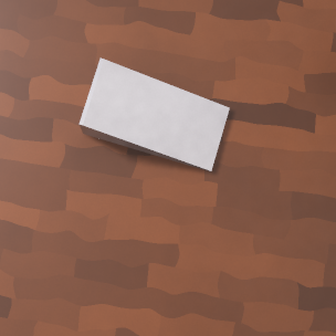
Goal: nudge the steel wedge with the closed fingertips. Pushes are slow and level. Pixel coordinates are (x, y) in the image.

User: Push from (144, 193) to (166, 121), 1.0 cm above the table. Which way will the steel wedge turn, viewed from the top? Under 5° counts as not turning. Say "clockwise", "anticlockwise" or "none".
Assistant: anticlockwise

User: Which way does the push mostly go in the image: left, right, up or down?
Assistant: up
